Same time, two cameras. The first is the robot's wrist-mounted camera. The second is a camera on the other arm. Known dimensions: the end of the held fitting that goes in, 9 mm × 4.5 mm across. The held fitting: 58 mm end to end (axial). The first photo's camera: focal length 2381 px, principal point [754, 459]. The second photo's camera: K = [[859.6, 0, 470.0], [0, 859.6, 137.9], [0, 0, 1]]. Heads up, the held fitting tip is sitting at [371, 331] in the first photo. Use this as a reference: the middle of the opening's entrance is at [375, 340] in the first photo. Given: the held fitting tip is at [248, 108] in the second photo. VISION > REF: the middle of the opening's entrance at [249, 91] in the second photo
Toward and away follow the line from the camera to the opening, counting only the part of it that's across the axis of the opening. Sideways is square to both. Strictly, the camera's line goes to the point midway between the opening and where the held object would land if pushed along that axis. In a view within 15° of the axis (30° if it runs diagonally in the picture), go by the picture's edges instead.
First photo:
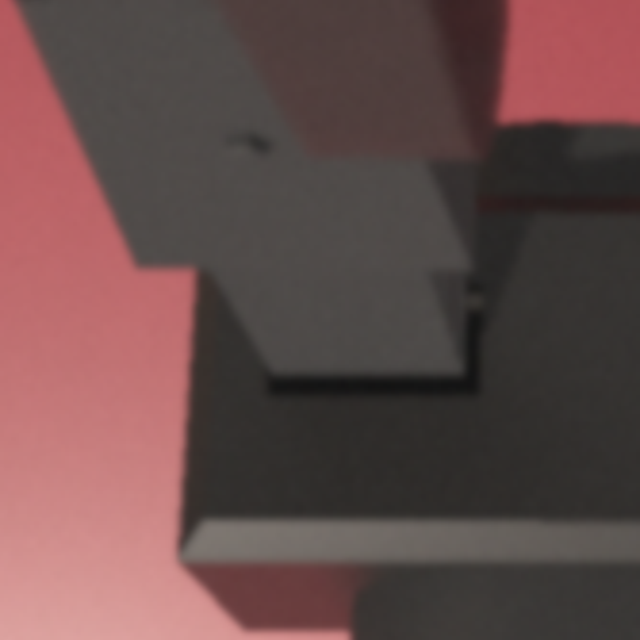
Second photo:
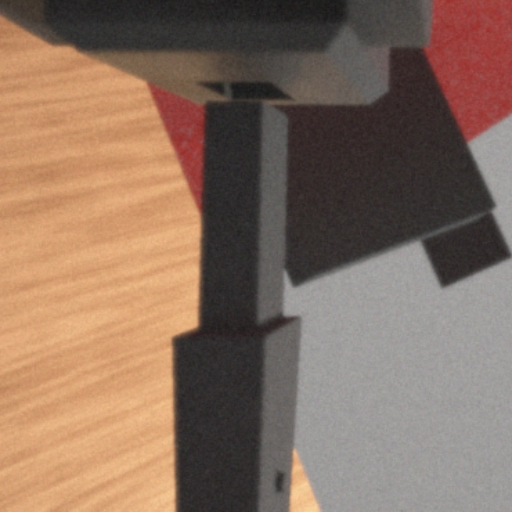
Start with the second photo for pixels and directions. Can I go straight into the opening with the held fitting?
Yes. It's lined up and straight, so push it straight in.
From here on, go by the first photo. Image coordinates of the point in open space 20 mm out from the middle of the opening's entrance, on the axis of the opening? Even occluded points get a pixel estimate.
[304, 181]
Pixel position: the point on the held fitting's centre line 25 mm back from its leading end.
[275, 116]
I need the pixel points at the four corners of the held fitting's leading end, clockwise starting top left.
[283, 288], [462, 289], [459, 373], [278, 373]
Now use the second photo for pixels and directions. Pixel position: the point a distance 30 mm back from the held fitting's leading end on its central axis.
[239, 487]
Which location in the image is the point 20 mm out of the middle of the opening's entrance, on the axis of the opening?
[242, 340]
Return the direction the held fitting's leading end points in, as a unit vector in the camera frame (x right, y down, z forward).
[0.00, -1.00, 0.10]
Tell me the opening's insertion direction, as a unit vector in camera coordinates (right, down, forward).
[0.00, -1.00, 0.10]
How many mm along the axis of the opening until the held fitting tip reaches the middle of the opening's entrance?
1.4 mm
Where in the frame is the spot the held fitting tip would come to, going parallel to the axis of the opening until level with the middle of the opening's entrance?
[249, 91]
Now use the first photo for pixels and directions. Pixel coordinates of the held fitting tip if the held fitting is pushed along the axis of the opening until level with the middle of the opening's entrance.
[375, 340]
